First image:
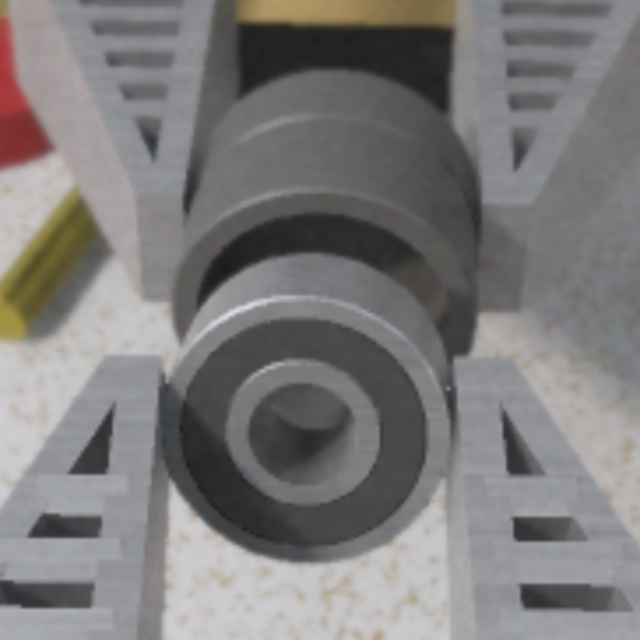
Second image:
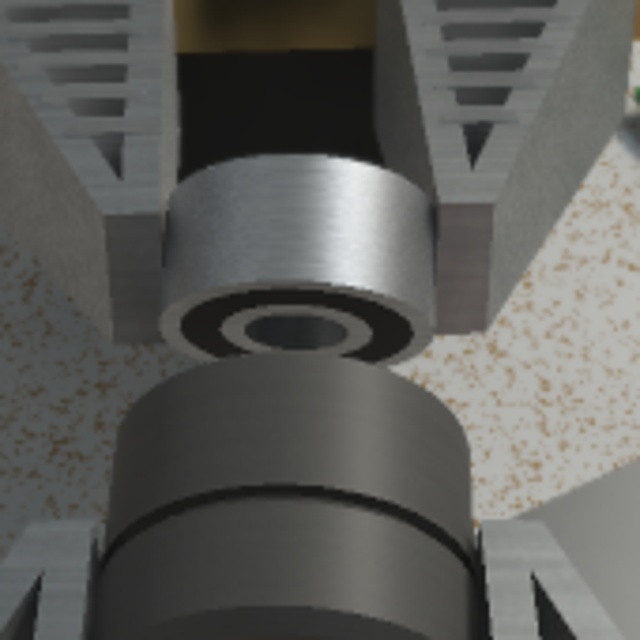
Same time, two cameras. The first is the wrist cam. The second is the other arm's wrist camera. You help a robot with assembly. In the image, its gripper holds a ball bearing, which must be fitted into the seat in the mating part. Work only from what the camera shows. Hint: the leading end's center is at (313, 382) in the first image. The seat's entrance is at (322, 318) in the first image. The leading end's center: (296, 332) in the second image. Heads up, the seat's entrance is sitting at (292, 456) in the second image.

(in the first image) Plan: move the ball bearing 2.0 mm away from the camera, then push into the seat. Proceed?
Not yet. Tilt the ball bearing's back end 18 degrees away from the camera, pivoting on its leading end. Then make that move, and guide it straight in.
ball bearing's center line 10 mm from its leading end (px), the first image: (304, 427)
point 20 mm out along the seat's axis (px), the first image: (307, 461)
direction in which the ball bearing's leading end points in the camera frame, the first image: [0.09, -0.27, 0.96]
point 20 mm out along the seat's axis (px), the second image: (298, 276)
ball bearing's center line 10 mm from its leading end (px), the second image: (300, 228)
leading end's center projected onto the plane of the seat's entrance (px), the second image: (292, 443)
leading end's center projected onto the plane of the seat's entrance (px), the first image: (322, 302)
